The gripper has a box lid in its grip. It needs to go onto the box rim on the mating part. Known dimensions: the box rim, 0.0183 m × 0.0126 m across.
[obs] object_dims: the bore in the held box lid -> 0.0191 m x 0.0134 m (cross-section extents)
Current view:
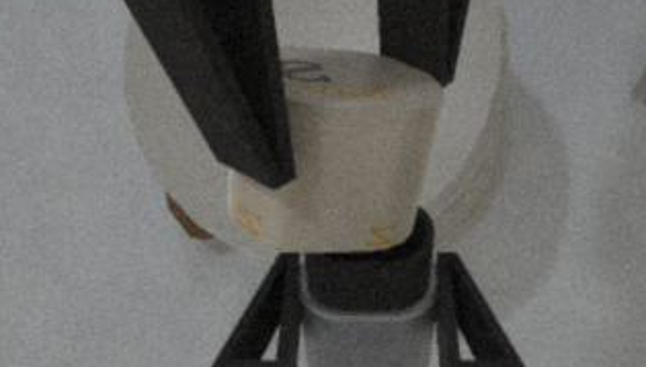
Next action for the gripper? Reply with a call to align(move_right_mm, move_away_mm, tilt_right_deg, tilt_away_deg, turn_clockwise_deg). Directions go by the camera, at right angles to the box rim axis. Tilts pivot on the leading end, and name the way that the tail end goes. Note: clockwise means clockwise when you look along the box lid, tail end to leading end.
align(6.1, 2.0, -10, -16, 18)
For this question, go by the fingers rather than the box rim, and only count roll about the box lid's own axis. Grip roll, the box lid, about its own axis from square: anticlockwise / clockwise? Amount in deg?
30° clockwise
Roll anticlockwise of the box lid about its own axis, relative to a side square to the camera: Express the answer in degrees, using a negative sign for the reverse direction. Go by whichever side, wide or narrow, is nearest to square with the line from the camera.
20
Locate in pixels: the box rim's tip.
[368, 230]
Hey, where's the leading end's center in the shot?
[321, 214]
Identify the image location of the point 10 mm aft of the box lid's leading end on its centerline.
[332, 142]
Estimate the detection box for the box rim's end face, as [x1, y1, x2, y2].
[302, 198, 434, 265]
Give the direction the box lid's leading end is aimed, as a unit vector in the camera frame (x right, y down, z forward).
[-0.17, 0.79, 0.59]
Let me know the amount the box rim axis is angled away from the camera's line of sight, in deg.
43
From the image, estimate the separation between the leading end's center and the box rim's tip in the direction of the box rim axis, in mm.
5
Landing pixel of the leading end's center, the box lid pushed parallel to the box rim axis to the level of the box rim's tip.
[323, 242]
